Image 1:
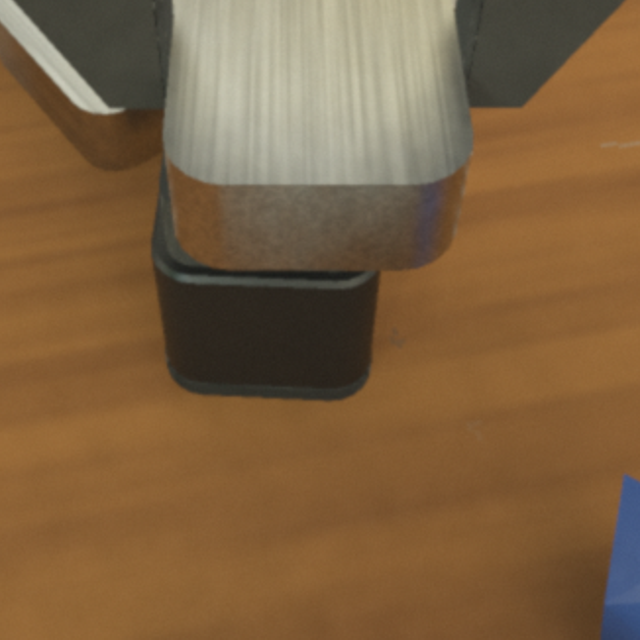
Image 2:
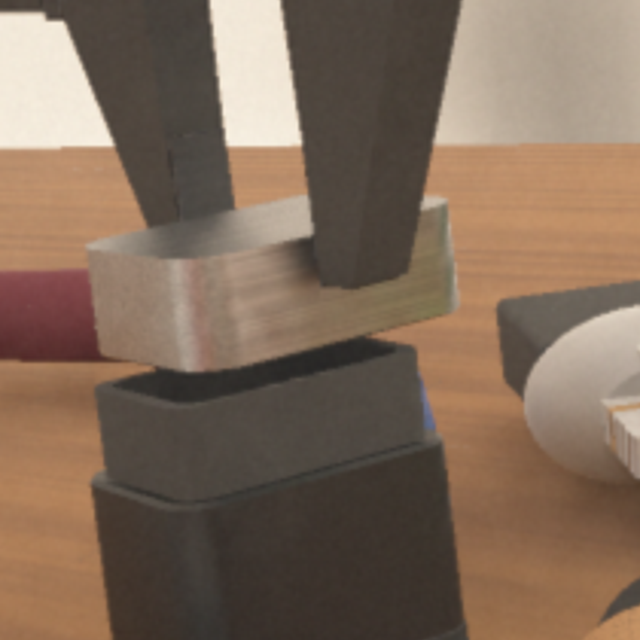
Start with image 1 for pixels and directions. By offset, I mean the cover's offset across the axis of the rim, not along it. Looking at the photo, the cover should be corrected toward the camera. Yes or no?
No
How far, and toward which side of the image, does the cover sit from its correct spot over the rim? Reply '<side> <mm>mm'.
right 4.6mm
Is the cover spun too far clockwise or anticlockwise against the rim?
anticlockwise
